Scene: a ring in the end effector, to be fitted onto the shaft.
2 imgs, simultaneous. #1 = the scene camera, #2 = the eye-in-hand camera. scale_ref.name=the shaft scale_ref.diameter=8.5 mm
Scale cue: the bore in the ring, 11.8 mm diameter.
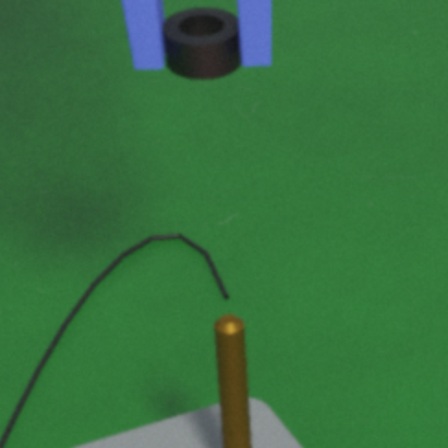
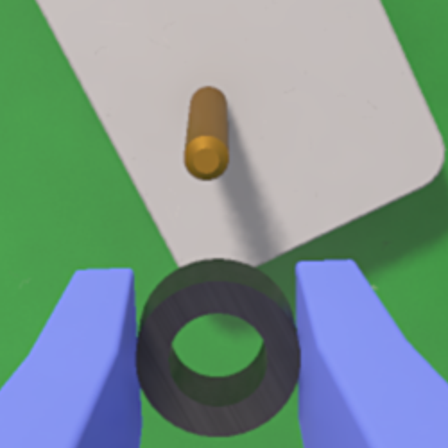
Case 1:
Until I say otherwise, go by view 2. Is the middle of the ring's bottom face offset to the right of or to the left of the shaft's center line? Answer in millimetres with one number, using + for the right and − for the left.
2
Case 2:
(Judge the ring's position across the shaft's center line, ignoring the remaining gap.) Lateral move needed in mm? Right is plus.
-2 mm
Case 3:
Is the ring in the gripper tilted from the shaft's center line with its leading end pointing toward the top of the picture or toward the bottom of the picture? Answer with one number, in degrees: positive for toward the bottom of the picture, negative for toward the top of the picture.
1.6
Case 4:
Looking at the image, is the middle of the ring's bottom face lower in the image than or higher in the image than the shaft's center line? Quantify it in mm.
5 mm lower
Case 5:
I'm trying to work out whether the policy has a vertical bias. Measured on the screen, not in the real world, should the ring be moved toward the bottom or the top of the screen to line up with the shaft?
Top
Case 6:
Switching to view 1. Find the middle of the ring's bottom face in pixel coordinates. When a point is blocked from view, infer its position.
[204, 61]
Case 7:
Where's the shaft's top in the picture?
[228, 319]
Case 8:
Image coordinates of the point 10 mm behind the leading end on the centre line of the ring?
[201, 27]
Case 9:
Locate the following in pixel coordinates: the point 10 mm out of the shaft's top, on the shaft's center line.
[226, 289]
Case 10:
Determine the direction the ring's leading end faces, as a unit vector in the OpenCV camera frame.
[-0.03, 0.78, 0.63]
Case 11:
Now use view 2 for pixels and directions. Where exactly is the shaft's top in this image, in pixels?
[206, 160]
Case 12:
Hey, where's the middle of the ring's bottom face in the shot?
[217, 333]
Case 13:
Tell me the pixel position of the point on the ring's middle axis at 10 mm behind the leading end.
[218, 359]
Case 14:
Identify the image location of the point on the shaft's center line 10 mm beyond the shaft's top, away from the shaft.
[205, 173]
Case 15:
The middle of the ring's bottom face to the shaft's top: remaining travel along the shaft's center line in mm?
78 mm
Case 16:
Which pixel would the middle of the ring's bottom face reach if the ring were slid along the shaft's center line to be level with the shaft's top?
[217, 187]
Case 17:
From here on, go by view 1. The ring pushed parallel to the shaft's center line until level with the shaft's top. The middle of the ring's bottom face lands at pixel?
[222, 309]
